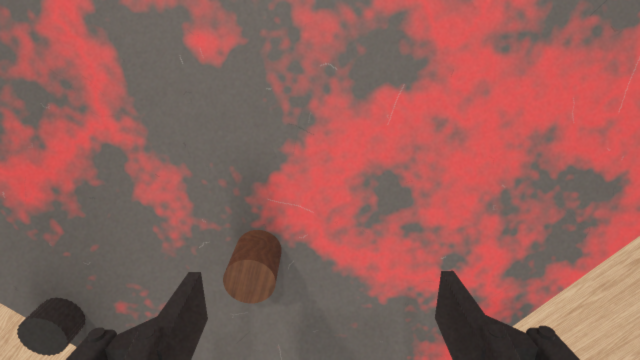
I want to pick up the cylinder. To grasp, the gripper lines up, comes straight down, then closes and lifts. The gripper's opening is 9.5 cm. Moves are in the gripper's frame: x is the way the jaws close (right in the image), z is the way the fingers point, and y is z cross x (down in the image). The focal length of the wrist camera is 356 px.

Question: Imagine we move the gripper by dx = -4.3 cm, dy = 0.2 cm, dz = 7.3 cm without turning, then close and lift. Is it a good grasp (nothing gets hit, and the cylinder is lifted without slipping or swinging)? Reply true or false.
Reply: false

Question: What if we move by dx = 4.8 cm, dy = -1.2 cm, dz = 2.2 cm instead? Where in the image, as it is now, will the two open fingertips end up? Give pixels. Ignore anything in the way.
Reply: [321, 242] and [531, 241]

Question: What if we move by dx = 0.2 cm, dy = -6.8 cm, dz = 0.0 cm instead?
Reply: [185, 131] and [465, 129]

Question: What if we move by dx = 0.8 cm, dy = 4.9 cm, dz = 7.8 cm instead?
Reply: [261, 278] and [405, 278]

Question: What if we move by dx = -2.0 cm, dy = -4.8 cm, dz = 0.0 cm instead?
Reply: [133, 187] and [397, 186]

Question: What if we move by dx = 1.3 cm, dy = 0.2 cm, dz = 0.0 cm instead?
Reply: [237, 299] and [469, 298]

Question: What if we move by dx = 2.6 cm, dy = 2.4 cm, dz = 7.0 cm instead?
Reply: [285, 253] and [440, 252]

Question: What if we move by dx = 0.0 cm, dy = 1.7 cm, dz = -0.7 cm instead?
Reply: [204, 342] and [438, 341]

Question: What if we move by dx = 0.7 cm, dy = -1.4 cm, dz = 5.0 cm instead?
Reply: [243, 211] and [424, 210]
